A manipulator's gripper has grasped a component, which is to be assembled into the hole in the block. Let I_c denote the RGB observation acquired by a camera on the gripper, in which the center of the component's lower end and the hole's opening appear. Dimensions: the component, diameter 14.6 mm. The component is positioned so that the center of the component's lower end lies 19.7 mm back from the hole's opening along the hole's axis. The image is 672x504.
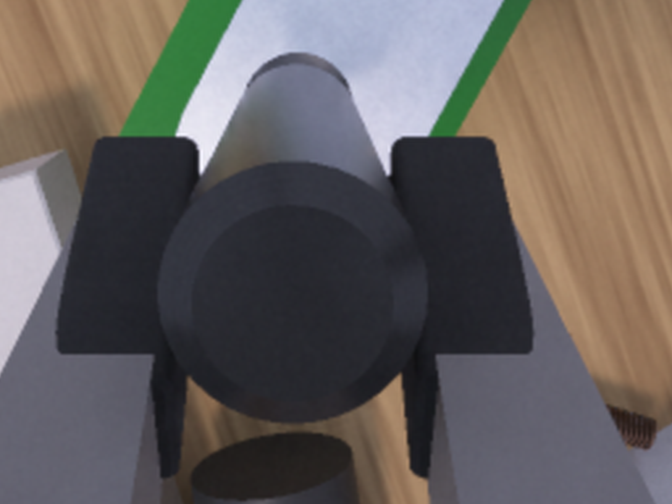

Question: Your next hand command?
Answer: It's lined up and straight, so guide it straight in.
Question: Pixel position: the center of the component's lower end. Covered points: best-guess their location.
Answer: (296, 125)
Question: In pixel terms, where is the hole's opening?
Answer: (297, 108)
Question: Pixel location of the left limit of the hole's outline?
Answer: (242, 107)
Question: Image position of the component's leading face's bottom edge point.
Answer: (296, 170)
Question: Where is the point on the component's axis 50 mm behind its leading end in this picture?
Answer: (294, 203)
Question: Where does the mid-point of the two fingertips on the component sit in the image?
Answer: (294, 182)
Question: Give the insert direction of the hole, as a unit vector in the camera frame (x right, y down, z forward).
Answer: [0.01, -0.15, 0.99]
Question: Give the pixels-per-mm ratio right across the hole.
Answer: 7.5
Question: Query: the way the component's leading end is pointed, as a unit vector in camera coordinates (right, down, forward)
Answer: [0.00, -0.15, 0.99]
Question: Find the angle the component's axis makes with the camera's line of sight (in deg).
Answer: 6.8°
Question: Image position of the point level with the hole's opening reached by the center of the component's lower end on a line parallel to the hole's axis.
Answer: (297, 108)
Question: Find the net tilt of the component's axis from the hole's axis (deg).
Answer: 0.2°
